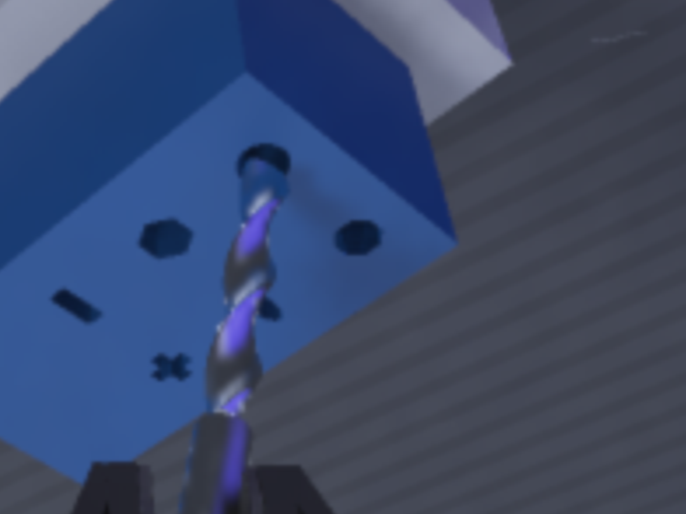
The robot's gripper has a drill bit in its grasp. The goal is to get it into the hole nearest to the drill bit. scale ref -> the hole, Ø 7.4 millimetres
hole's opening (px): [263, 164]
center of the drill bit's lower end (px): [267, 173]
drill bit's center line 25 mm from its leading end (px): [245, 304]
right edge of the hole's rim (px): [291, 160]
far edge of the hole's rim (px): [266, 185]
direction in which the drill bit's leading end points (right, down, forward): [0.19, -0.68, 0.71]
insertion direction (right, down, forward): [-0.01, -0.70, 0.71]
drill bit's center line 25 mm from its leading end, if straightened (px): [287, 309]
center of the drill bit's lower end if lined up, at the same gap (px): [265, 178]
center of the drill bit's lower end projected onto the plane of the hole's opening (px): [265, 160]
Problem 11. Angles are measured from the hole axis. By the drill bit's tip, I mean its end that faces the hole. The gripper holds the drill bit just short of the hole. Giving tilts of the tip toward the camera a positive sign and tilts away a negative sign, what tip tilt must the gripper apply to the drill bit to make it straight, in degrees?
+3.0°
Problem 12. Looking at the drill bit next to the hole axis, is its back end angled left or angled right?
left
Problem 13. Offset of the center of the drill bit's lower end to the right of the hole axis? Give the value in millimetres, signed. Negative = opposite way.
+0.3
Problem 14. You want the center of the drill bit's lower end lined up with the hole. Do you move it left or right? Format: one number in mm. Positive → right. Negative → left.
-0.3
